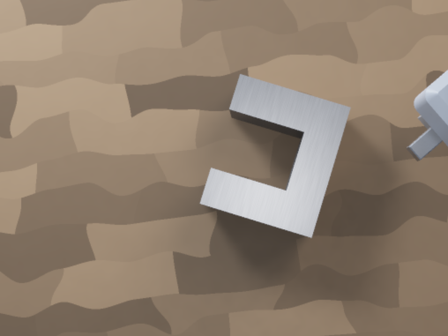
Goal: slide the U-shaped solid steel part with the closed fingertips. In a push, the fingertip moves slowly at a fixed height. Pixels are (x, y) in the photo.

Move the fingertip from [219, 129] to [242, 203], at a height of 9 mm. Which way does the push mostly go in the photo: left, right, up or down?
down

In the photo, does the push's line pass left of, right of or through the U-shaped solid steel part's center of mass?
Left of it

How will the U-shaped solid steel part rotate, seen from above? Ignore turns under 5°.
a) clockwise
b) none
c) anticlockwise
c
